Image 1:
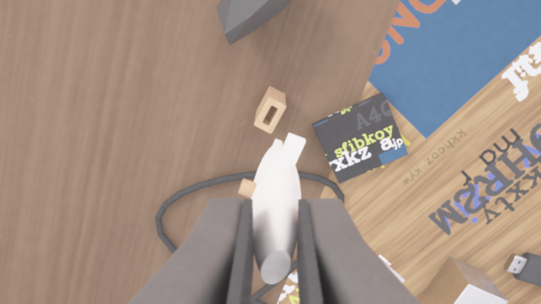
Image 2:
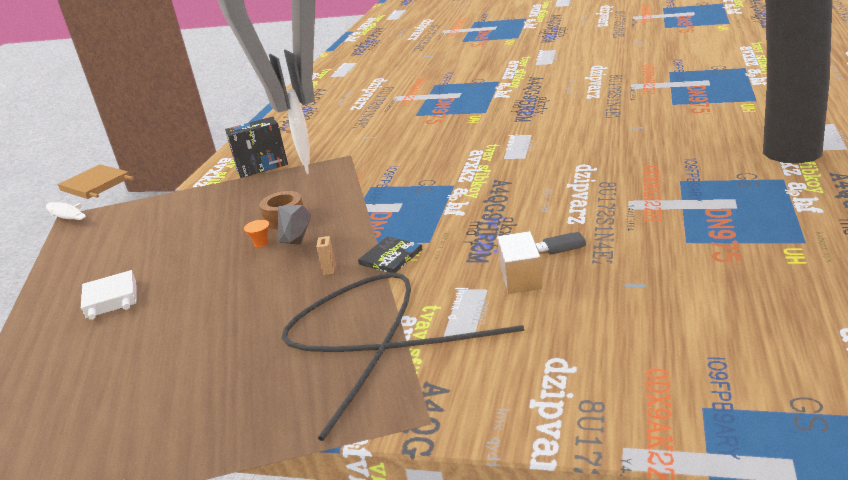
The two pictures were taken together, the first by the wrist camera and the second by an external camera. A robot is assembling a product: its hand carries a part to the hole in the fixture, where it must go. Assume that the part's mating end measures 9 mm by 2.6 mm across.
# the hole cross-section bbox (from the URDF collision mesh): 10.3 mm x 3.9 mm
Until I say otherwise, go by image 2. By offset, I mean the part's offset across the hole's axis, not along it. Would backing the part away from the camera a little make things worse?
Yes
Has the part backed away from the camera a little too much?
Yes
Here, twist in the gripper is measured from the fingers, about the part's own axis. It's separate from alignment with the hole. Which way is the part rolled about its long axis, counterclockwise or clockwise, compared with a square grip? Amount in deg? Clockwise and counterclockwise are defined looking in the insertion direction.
22° clockwise
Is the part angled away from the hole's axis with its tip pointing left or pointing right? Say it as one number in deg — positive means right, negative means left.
-1
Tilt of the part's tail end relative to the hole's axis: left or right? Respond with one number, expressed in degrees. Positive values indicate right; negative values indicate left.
1
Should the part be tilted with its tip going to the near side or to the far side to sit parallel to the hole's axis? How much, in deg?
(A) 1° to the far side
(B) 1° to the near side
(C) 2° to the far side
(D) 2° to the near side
D
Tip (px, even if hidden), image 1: (274, 147)
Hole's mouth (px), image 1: (270, 115)
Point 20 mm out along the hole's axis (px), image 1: (269, 126)
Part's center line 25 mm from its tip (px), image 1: (274, 176)
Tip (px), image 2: (307, 172)
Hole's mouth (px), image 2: (323, 241)
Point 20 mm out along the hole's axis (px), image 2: (318, 221)
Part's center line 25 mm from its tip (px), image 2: (302, 145)
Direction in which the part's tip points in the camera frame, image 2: [0.11, 0.85, 0.52]
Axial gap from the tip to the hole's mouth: 63 mm
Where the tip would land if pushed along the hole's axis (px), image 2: (323, 238)
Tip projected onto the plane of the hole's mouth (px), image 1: (274, 106)
